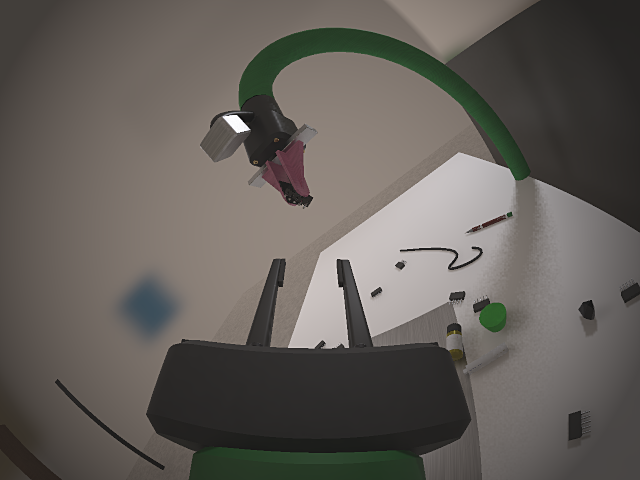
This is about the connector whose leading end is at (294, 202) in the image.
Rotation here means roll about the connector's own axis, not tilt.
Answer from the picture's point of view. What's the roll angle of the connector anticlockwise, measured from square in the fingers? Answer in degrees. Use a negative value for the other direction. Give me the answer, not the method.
15
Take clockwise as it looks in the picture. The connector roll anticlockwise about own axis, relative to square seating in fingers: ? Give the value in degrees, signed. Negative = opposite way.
15
